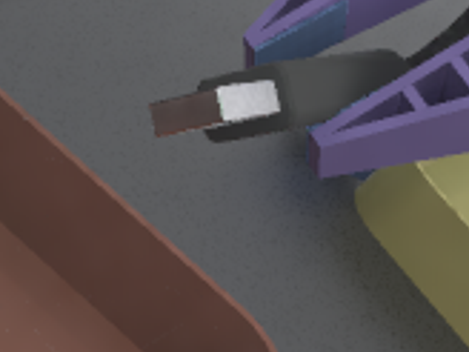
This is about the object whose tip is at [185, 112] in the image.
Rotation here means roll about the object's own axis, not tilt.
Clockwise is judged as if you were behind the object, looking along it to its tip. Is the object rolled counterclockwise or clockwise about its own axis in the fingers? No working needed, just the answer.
Counterclockwise
